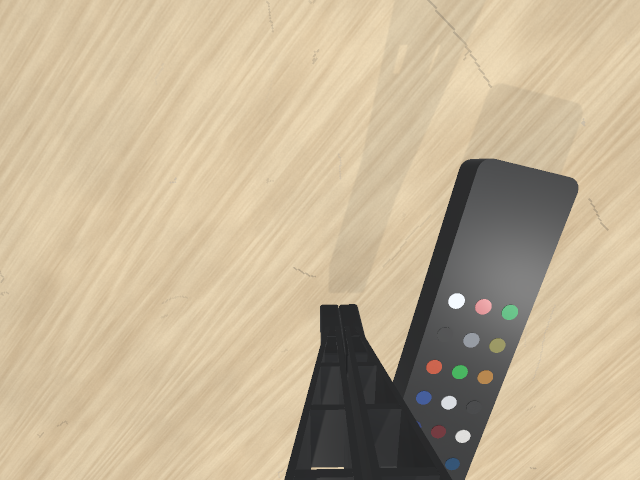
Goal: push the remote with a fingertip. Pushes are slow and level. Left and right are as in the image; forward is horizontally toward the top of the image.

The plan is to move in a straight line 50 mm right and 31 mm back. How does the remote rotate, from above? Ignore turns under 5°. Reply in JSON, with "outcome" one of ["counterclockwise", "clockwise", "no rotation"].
{"outcome": "counterclockwise"}

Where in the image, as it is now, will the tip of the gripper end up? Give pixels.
[442, 376]

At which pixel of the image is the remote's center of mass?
[460, 338]

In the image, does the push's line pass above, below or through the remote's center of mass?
Below it
